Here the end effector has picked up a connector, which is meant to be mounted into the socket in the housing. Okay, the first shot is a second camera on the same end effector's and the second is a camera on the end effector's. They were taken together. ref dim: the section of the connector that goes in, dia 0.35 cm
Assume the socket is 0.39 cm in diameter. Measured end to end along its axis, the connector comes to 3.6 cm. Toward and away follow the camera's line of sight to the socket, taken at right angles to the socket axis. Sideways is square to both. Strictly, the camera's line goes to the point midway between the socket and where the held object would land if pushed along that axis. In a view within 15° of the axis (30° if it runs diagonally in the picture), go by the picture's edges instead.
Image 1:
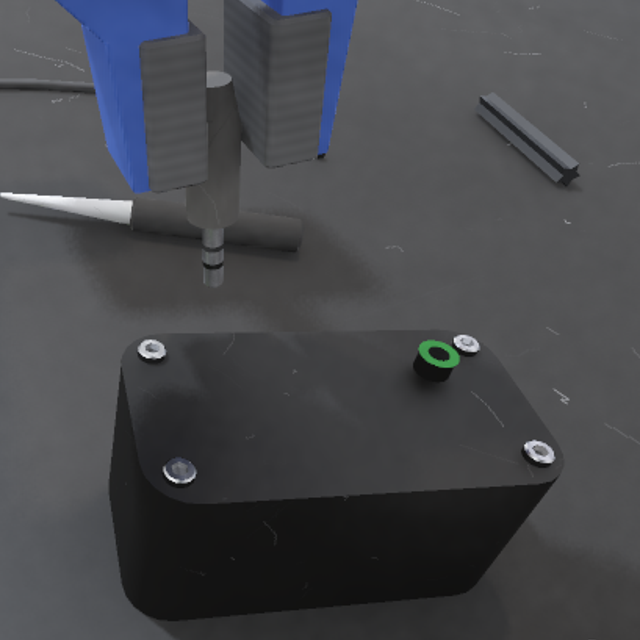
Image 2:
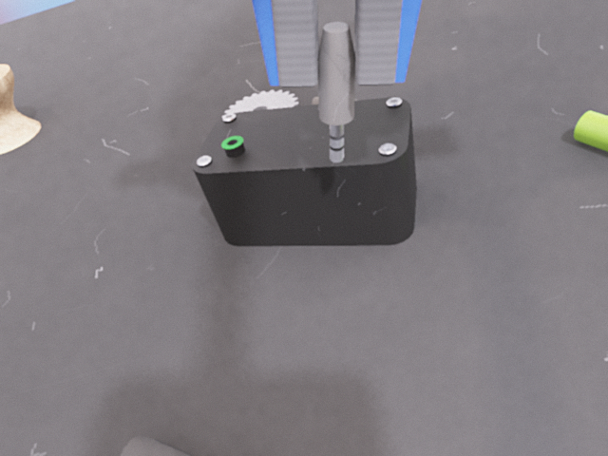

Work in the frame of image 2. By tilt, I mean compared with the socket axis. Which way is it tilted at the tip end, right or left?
left
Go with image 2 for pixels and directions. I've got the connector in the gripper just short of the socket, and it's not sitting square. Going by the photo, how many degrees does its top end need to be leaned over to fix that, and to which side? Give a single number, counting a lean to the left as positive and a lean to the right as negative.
9°
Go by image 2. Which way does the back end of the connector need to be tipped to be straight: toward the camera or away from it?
The back end needs to be tipped away from the camera.
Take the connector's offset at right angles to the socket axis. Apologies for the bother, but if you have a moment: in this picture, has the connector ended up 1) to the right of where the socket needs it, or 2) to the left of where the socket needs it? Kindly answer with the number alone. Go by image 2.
1
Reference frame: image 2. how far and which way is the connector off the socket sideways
28.2 mm right
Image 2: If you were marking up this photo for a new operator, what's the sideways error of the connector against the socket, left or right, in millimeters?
Right, 28.2 mm
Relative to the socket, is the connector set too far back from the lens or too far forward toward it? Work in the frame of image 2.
Too far forward toward the lens, 30.5 mm.
